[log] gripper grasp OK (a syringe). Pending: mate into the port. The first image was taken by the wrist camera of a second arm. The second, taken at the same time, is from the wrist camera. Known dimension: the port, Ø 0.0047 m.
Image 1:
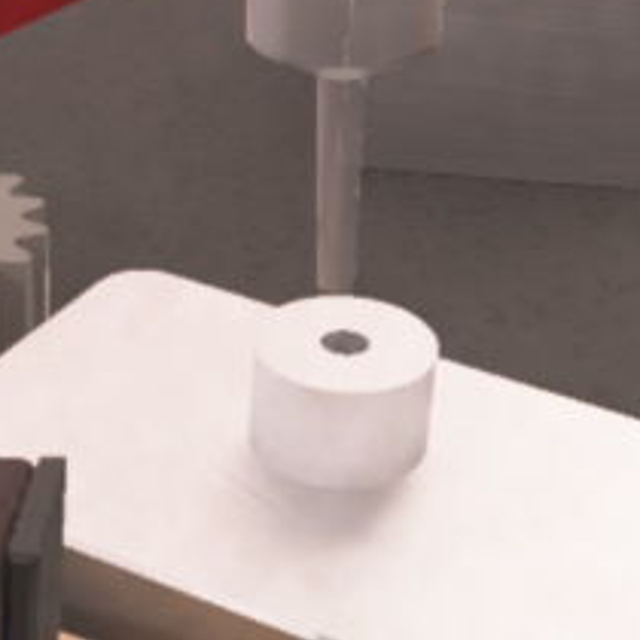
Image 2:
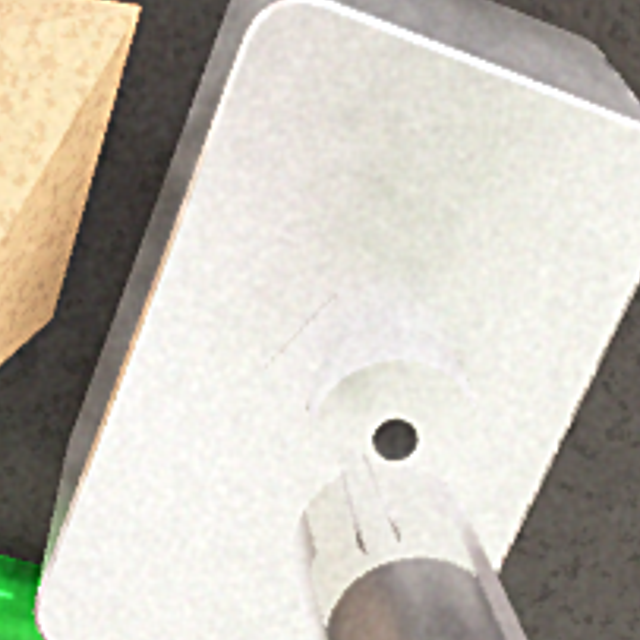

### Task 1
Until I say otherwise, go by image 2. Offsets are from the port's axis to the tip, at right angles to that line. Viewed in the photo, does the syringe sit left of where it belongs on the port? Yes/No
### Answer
Yes
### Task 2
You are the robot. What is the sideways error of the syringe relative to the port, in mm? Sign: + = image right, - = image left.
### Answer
-4.4 mm
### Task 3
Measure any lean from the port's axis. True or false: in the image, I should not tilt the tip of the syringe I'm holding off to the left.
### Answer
True
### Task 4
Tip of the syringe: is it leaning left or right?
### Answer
Left.
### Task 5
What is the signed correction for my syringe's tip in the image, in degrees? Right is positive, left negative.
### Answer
4.3°
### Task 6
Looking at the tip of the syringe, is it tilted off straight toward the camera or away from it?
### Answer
Away
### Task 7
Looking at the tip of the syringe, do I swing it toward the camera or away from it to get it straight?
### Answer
Toward
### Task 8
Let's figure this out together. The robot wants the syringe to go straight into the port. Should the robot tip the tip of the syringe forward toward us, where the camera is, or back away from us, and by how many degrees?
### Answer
Forward toward us, 2.1 degrees.
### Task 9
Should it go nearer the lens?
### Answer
No
